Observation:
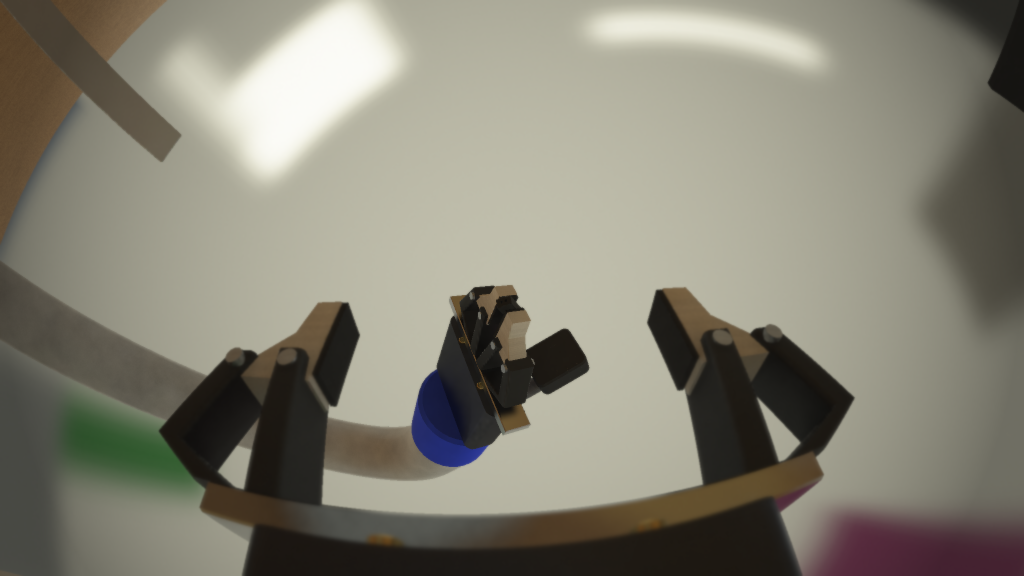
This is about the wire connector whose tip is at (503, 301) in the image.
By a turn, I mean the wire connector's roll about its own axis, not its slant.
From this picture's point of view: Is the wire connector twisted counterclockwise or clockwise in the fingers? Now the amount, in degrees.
Clockwise, 14 degrees

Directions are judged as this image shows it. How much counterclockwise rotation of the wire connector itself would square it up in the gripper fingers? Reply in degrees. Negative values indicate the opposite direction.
14

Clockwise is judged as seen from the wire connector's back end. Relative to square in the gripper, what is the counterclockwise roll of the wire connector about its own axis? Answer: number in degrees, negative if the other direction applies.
14

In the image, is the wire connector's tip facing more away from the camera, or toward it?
Toward
